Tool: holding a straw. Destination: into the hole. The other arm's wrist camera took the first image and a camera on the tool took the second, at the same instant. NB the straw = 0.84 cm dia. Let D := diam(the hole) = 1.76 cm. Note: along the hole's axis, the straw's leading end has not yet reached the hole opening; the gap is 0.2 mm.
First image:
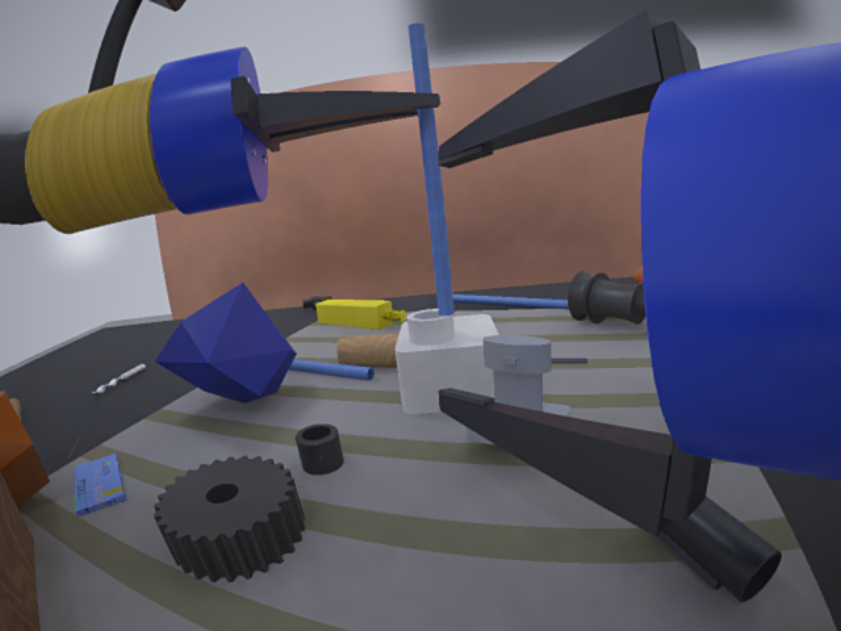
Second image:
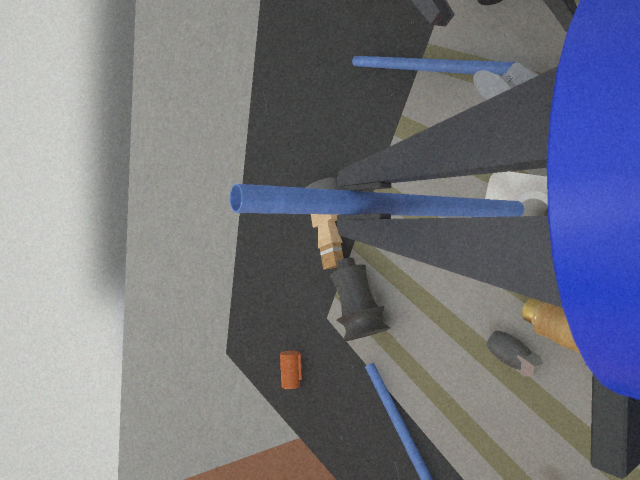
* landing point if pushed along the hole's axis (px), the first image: (446, 314)
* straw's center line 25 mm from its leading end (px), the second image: (488, 208)
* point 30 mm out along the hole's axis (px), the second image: (498, 215)

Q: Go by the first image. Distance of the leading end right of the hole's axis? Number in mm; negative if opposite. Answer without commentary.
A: 8.8

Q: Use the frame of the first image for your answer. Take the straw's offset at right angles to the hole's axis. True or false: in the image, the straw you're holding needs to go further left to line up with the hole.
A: True

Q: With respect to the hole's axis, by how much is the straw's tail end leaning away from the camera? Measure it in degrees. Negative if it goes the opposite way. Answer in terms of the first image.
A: 0.0
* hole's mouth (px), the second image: (532, 216)
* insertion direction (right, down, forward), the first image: [0.10, 0.97, 0.24]

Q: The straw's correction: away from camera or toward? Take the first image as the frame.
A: Away from the camera.
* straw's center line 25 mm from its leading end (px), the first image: (442, 266)
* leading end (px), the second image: (516, 209)
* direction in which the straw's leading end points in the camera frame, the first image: [0.10, 0.97, 0.24]
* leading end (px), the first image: (446, 313)

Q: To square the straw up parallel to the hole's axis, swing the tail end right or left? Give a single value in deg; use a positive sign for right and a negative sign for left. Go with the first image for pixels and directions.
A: 0.0
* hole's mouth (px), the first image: (429, 314)
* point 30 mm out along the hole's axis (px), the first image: (424, 258)
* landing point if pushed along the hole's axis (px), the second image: (516, 209)
